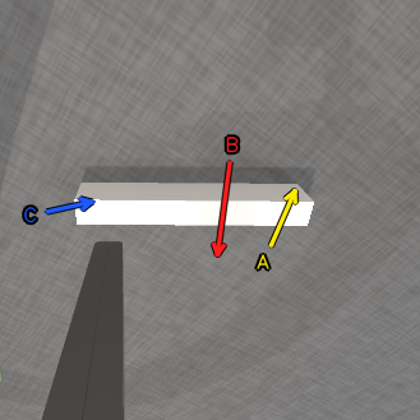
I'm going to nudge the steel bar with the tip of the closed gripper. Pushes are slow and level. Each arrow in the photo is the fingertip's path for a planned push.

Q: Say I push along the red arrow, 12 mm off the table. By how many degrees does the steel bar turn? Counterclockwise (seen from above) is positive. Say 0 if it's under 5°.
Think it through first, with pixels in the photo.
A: The push goes from (229, 162) to (217, 254).
In the photo, it goes mostly down.
The center of mass is at (190, 203).
The push's line passes right of the center of mass.
Pushing down, right of the center of mass, turns it clockwise.
Answer: -39
